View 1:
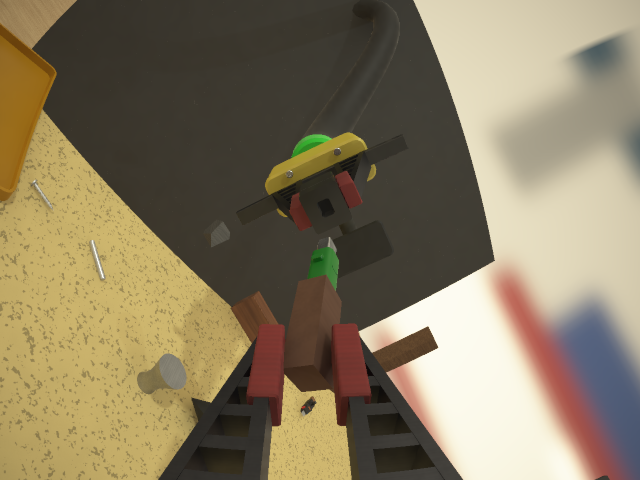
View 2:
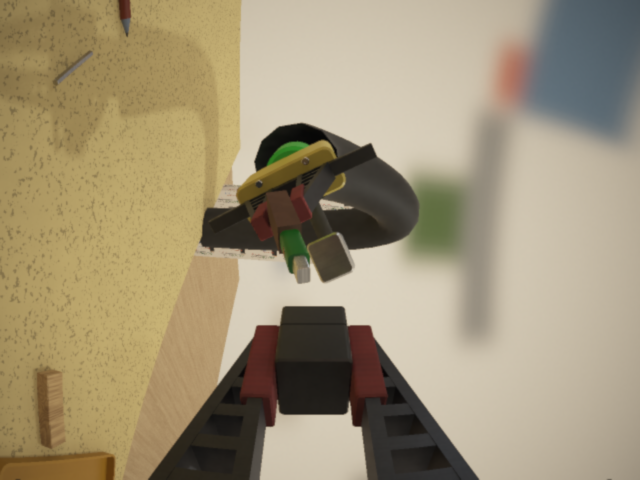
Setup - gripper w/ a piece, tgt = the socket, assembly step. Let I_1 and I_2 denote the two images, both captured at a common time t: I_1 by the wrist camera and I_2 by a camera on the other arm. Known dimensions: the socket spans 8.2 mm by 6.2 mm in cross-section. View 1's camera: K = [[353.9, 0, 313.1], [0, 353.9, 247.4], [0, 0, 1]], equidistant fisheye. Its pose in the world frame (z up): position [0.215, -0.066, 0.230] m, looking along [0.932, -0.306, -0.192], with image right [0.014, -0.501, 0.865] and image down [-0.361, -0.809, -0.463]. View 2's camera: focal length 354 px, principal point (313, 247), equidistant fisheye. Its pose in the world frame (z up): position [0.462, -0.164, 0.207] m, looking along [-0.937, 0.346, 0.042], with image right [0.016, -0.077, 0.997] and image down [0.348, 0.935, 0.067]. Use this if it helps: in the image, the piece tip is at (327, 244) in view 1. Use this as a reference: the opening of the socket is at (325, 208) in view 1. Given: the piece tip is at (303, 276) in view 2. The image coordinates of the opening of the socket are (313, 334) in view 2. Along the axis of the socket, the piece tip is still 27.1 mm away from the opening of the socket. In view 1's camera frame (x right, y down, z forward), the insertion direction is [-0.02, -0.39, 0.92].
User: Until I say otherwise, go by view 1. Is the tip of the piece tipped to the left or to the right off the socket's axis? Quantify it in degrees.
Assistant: right, 11°
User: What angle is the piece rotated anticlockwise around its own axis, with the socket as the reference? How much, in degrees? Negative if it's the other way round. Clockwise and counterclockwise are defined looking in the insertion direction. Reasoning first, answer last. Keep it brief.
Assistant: Across its tip, its midline runs from (321, 246) to (333, 243)
Matched to the socket, that would run from (321, 246) to (333, 242)
So it's rolled about 2° clockwise
Final answer: -2
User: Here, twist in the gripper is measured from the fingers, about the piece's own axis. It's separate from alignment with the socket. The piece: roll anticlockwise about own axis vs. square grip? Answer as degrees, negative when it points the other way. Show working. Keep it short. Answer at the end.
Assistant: Across its tip, its midline runs from (321, 246) to (333, 243)
Square in the fingers, that would run from (321, 244) to (334, 245)
So it's rolled about 25° anticlockwise
Final answer: +25
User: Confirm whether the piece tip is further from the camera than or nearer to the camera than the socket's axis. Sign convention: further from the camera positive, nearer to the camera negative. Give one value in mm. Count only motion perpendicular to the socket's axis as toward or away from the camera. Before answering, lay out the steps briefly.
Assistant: View 1: tip at (327, 244), socket at (325, 208)
View 2: tip at (303, 276), socket at (313, 334)
Let g be the gap along the axis, d the offset away from view 1's camera, and s the offset to the right in view 1
s ≈ -1.7 mm
In view 1 it looks 14.3 mm out along the axis: 0.28 g + 0.96 d + 0.02 s = 14.3
In view 2 it looks 21.1 mm out along the axis: 0.6 g + 0.77 d + 0.23 s = 21.1
Solving: g = 26.6 mm, d = 7.2 mm
Final answer: +7.2
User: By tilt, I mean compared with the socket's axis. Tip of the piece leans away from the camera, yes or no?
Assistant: No
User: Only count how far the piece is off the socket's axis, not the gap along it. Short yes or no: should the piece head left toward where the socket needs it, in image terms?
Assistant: No
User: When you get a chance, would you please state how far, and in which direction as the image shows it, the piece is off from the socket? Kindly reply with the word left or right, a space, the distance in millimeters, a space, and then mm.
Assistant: left 1.7 mm
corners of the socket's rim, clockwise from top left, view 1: (315, 203), (328, 197), (335, 212), (323, 218)
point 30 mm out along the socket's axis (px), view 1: (329, 230)
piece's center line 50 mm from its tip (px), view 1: (311, 351)
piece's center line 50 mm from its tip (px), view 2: (280, 212)
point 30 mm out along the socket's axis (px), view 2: (313, 287)
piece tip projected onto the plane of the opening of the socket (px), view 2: (301, 317)
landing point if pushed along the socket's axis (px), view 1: (324, 222)
